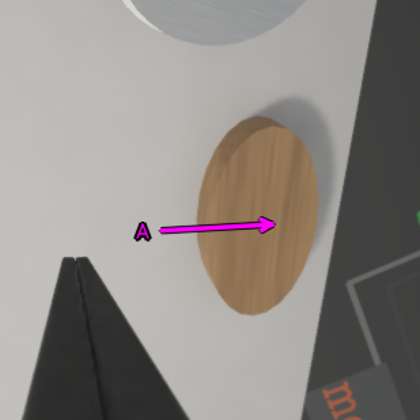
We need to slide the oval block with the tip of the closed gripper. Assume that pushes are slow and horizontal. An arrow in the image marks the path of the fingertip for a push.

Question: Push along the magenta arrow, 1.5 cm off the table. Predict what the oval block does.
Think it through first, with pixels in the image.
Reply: The push goes from [161, 230] to [272, 224].
In the image, it goes mostly right.
The center of mass is at [254, 220]. Projected to the push's height, it's at [258, 225].
The push's line passes through the center of mass.
Pushing right, through the center of mass, slides it with almost no turn.
Answer: It slides along with almost no turn.
